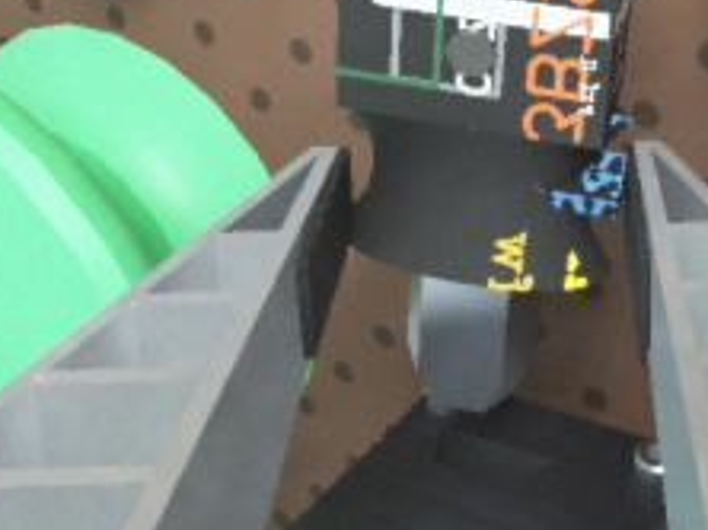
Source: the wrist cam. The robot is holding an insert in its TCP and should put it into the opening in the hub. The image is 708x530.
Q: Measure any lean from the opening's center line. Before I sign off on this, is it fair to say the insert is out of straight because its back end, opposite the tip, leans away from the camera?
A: No
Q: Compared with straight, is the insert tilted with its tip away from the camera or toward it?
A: It's tilted with its tip away from the camera.
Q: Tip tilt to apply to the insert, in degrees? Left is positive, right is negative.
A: -7°
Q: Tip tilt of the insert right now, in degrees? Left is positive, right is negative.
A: +7°
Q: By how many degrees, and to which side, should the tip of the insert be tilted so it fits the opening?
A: 7° to the right
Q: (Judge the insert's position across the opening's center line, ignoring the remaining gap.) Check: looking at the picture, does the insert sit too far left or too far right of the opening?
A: Too far left
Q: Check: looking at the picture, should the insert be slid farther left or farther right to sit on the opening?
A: Farther right
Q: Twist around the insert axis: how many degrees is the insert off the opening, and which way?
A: 19°, counterclockwise
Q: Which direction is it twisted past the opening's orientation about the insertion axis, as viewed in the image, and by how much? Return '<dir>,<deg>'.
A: counterclockwise,19
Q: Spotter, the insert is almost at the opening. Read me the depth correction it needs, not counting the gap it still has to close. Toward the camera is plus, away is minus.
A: +1.1 mm
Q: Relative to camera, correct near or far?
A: Near
